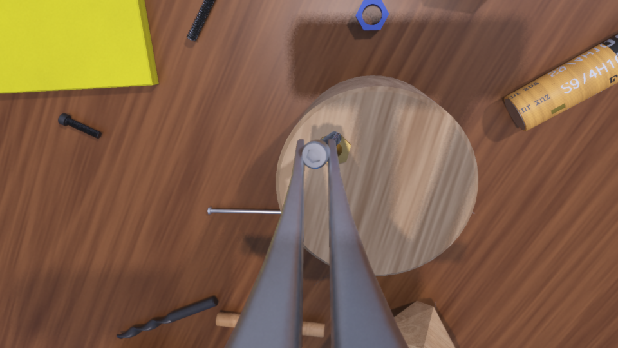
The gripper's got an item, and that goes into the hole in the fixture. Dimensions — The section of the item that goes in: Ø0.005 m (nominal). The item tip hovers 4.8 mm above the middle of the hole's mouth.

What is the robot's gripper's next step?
Swing the item's back end 6° right and 5° down in the image, pivoting on its tip. Shift the item 5.6 mm down in the image. Then guide it straight in.
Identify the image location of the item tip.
(334, 138)
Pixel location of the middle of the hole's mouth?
(334, 149)
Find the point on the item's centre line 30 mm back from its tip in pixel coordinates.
(319, 150)
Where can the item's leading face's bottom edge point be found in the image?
(334, 144)
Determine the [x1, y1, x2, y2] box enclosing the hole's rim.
[326, 142, 342, 157]
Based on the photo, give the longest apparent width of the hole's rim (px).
16 px
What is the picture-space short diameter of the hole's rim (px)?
15 px
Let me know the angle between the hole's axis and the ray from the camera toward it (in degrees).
15°
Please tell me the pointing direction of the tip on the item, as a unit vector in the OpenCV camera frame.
[0.19, -0.21, 0.96]
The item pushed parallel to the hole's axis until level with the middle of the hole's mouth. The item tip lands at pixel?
(335, 135)
